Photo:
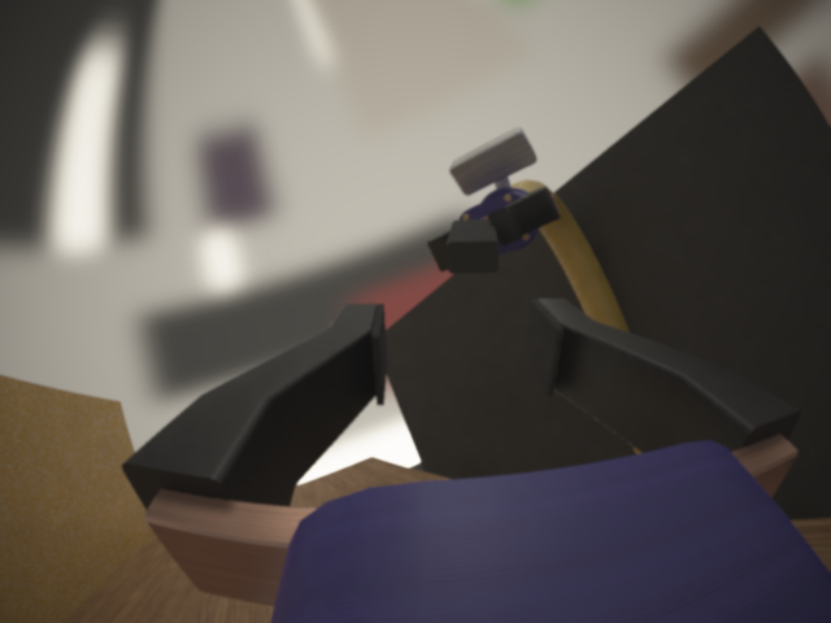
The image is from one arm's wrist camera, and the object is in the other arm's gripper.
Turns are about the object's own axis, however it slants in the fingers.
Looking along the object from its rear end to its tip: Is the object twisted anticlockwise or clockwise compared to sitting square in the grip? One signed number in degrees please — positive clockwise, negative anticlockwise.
-25
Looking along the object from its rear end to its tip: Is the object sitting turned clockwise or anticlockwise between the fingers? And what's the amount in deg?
anticlockwise, 25°
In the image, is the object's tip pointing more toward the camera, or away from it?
toward
